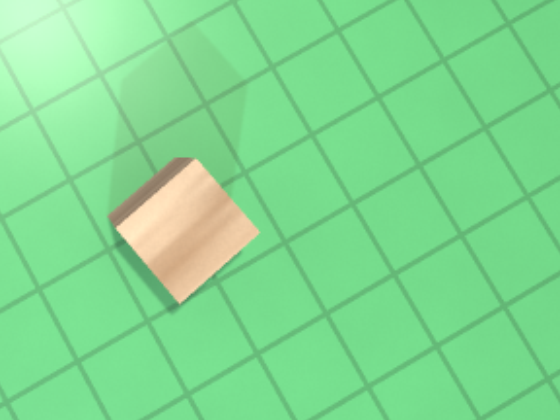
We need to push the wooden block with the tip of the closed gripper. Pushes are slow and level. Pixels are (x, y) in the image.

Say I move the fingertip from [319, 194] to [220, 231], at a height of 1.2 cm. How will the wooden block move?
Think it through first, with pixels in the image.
In the image, it goes mostly left.
The center of mass is at [176, 223].
The push's line passes below the center of mass.
Pushing left, below the center of mass, turns it clockwise.
Answer: It slides, and turns clockwise by about 20° (seen from above).
